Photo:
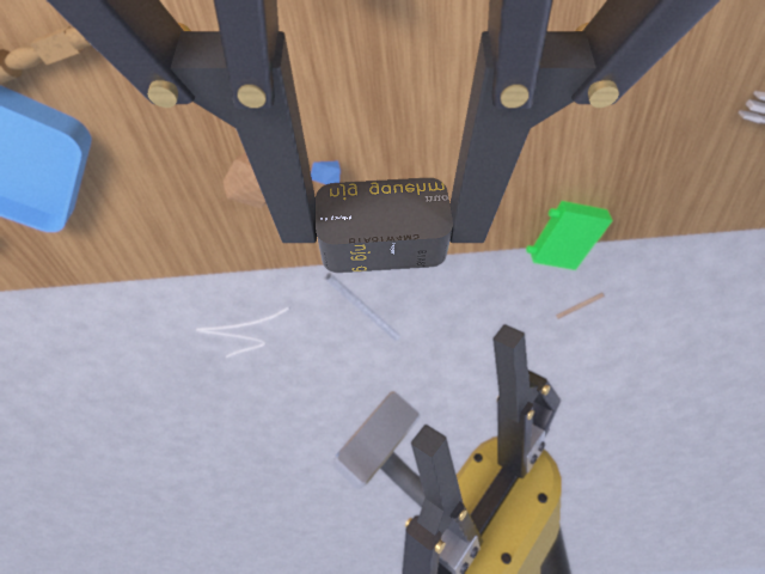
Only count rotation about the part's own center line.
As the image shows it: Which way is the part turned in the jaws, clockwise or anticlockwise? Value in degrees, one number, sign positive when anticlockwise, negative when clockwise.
4

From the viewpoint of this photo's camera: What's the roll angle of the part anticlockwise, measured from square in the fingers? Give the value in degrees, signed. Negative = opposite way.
4

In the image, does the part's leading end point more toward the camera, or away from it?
away

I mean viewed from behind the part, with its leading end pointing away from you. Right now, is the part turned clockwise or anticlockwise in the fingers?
anticlockwise

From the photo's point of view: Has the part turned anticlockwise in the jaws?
yes
